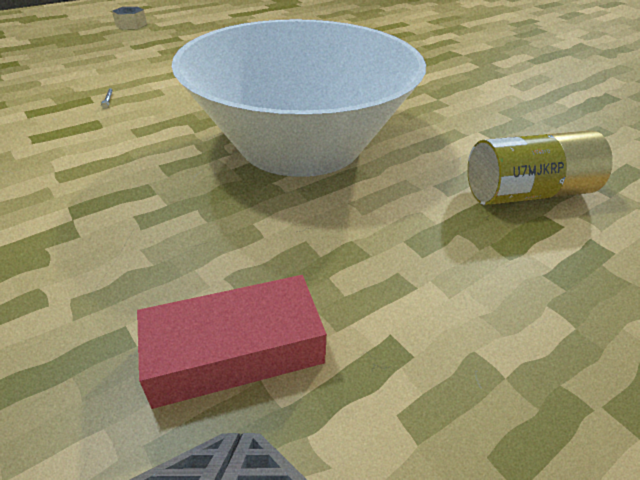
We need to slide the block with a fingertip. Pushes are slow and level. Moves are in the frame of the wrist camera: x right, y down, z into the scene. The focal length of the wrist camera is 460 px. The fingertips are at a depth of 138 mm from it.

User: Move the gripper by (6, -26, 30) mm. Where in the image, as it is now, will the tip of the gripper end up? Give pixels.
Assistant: (272, 340)

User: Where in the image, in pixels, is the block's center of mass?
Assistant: (232, 336)

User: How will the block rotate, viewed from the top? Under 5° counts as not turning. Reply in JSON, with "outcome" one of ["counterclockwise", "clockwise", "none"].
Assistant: {"outcome": "counterclockwise"}

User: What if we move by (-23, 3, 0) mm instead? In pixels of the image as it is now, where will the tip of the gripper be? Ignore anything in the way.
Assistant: (165, 459)
